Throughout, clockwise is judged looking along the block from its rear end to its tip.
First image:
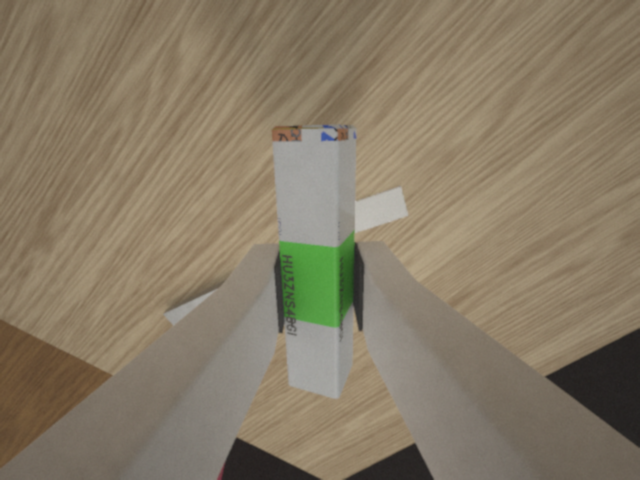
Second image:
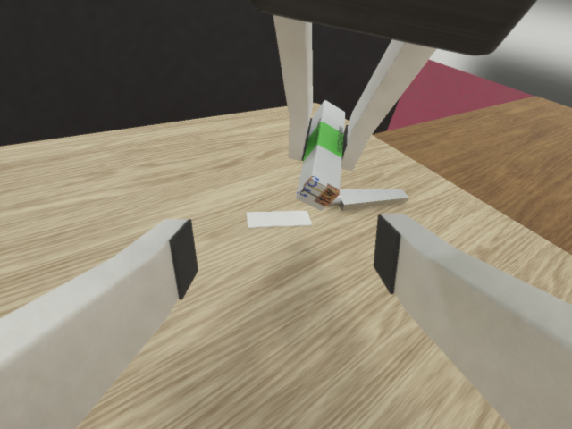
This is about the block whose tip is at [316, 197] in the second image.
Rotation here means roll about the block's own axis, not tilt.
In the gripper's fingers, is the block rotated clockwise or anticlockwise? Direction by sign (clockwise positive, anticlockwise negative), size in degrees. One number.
-22
